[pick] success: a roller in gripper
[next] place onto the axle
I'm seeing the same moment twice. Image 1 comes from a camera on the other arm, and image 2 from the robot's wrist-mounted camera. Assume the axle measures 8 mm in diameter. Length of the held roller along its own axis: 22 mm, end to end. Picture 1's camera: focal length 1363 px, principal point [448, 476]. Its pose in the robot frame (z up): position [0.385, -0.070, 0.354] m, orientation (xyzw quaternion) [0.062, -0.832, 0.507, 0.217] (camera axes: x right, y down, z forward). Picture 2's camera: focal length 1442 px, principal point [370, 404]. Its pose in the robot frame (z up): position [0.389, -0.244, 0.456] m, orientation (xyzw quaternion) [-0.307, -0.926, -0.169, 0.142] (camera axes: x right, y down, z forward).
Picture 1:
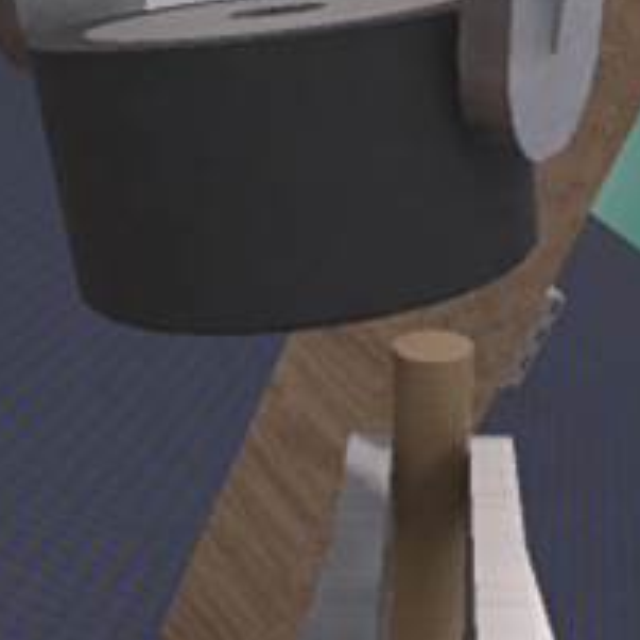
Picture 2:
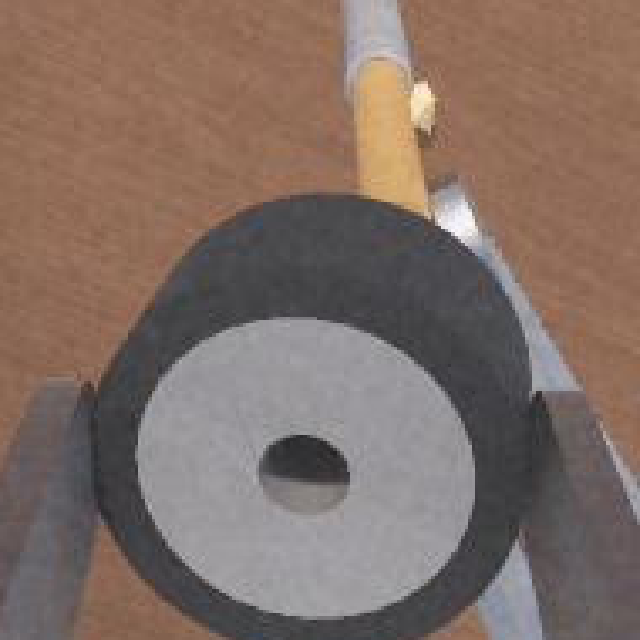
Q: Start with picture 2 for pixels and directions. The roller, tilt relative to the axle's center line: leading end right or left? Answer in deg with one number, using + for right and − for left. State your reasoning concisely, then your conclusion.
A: Leading end at [336, 377]
20 mm back along its center line: [306, 468]
If it were straight, that would be at [337, 471]
The difference has a component of 30.7 px left
At about 10.75 px/mm, that's 30.7 / 10.75 = 2.9 mm
Its back end leans asin(2.9 / 20) = 8° that way, so its leading end points right
Answer: +8
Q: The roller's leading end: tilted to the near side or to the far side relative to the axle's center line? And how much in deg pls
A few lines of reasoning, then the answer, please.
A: Leading end at [336, 377]
20 mm back along its center line: [306, 468]
If it were straight, that would be at [337, 471]
The difference has a component of 4.2 px to the near side
At about 9.37 px/mm, that's 4.2 / 9.37 = 0.4 mm
Its back end leans asin(0.4 / 20) = 1° that way, so its leading end points to the far side
Answer: far side, 1°
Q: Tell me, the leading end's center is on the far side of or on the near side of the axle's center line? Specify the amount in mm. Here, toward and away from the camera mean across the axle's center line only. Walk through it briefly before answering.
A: Picture 2: leading end at [336, 377], axle at [397, 235]
Picture 1: leading end at [312, 263], axle at [433, 345]
Let g be the gap along the axis, d the offset away from picture 2's camera, and s the offset to the right in picture 2
s ≈ -7.4 mm
In picture 2 it looks 14.0 mm out along the axis: 0.35 g + 0.93 d + 0.06 s = 14.0
In picture 1 it looks 7.1 mm out along the axis: 0.92 g - 0.36 d - 0.14 s = 7.1
Solving: g = 11.0 mm, d = 11.4 mm
Answer: far side, 11.4 mm
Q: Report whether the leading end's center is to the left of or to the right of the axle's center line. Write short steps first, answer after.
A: Leading end at [336, 377], axle at [397, 235]
Gap along the axis ≈ 11.0 mm
Pushed straight on, it lands at [336, 334]
Its miss has a component of 66.9 px left
Scale that way ≈ 9.06 px/mm
Offset = 66.9 / 9.06 = 7.4 mm
Answer: left
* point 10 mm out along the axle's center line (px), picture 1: [435, 248]
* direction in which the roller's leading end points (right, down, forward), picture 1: [0.10, 0.91, 0.41]
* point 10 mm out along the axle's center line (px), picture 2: [401, 269]
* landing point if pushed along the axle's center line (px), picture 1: [314, 375]
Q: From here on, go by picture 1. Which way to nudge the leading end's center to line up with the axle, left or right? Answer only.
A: right
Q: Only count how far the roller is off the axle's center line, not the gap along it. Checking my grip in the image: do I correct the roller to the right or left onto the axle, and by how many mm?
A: Right, 11.4 mm
